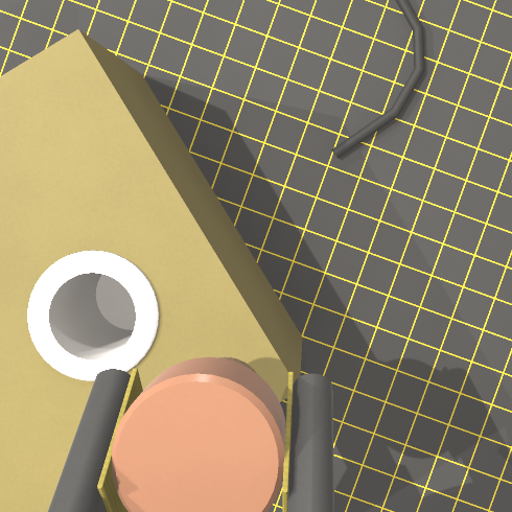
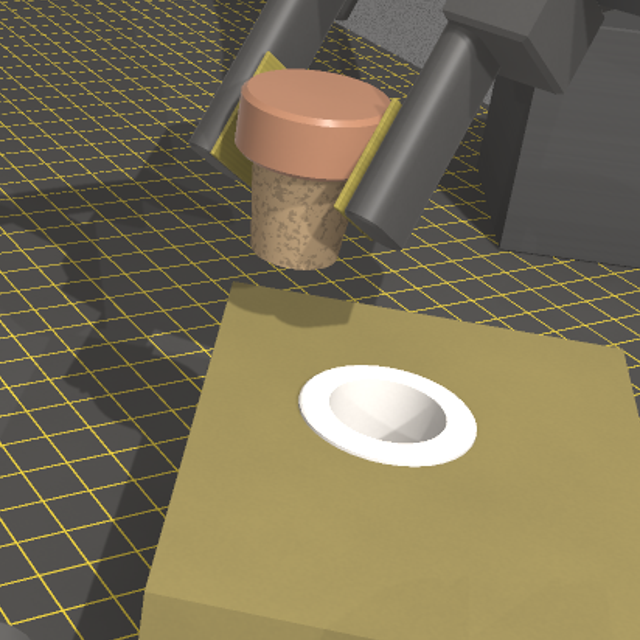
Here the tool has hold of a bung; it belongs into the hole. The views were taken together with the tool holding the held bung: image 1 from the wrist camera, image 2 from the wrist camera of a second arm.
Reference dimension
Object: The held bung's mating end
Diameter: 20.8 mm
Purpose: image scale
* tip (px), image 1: (225,395)
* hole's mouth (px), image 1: (92,316)
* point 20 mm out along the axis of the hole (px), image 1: (57,335)
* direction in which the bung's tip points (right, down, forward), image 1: [0.00, -0.01, 1.00]
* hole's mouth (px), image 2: (387,410)
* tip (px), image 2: (294,249)
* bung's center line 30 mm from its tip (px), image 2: (316,108)
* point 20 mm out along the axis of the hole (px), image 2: (406,313)
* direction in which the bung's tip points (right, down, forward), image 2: [-0.09, 0.91, 0.40]
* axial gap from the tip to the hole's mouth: 14 mm
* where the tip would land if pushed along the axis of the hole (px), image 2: (284,311)
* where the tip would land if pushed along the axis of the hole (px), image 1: (233,376)
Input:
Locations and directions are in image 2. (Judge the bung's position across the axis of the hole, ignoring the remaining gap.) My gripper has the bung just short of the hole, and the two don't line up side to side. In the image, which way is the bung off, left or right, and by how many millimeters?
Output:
Left, 22 mm
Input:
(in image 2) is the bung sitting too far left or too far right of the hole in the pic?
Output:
too far left
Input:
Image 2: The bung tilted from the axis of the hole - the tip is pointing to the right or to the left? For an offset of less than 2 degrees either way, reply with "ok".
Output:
ok
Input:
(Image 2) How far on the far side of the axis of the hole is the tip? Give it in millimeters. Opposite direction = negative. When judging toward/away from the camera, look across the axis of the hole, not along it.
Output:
30
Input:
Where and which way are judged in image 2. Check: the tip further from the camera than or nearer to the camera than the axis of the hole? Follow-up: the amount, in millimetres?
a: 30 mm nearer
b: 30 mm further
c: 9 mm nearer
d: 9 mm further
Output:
b
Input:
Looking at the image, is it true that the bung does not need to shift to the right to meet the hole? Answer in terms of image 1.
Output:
Yes
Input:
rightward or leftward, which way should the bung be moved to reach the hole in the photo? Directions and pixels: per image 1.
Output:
leftward
